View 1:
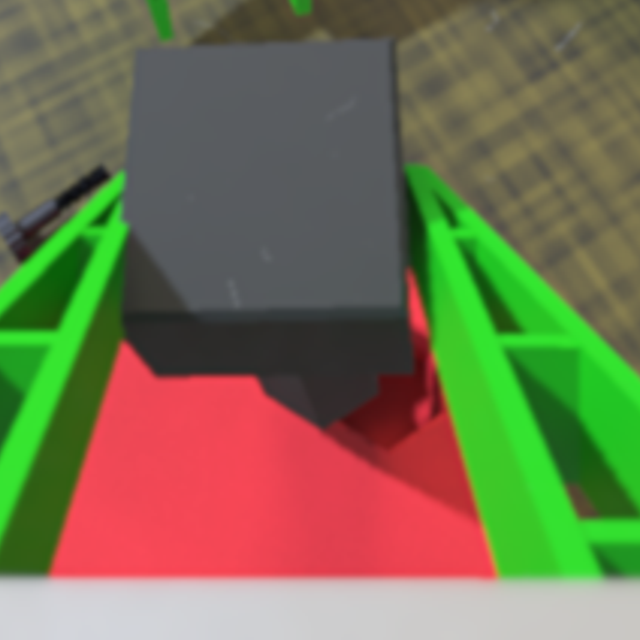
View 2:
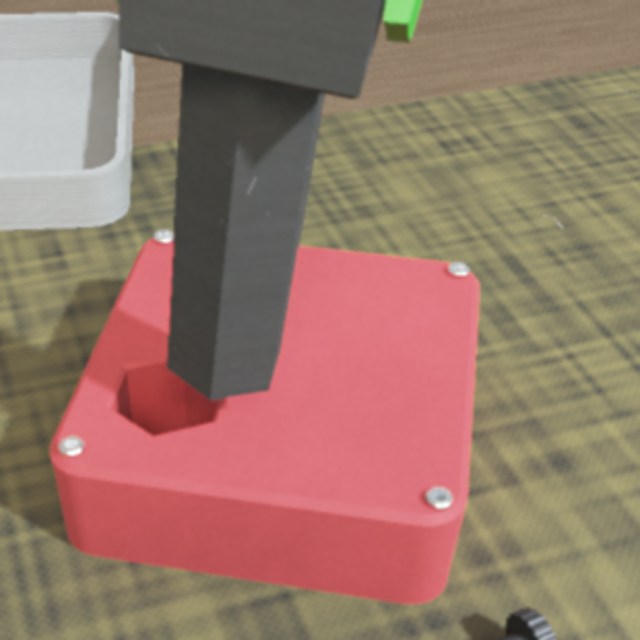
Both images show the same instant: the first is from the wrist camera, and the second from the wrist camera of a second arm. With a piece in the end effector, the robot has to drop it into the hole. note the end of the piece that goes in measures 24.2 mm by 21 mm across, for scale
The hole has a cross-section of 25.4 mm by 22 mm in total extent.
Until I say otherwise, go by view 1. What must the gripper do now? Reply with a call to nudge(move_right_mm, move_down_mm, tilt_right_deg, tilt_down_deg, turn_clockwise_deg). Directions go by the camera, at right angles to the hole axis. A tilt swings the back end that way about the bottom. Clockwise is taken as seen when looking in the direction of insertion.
nudge(12.6, 0.8, 6, 1, -1)
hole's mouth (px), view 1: x=383, y=376
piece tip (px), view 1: x=320, y=358
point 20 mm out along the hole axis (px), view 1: x=392, y=354
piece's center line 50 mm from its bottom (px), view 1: x=296, y=281
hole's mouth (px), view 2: x=168, y=392
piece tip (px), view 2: x=224, y=359
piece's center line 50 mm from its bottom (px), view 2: x=250, y=131
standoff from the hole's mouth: 11.9 mm
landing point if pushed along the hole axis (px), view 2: x=225, y=403
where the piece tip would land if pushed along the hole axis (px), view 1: x=318, y=372
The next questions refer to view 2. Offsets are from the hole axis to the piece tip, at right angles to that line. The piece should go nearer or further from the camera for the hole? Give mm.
Further, 4.2 mm.
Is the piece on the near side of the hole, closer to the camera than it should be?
Yes
